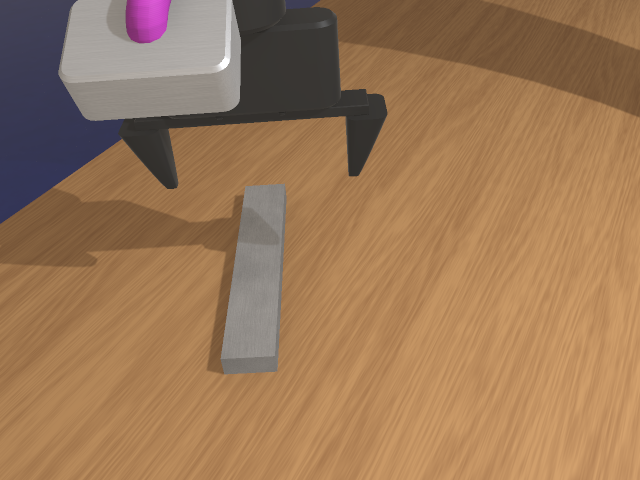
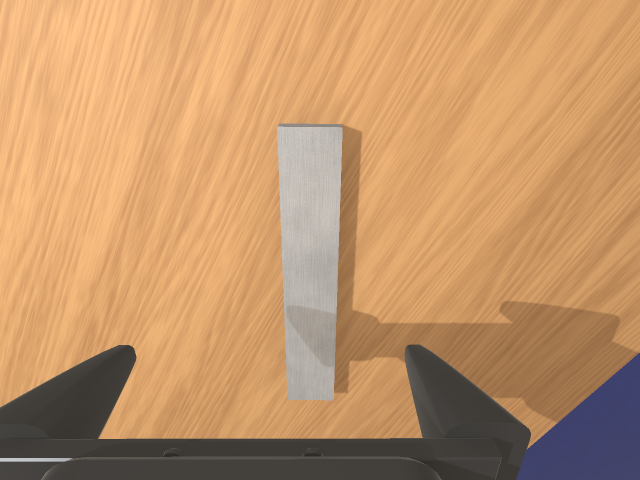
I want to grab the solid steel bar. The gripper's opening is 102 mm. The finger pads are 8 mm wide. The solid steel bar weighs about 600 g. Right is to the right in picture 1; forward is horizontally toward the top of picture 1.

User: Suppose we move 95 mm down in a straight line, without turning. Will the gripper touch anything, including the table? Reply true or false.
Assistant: true
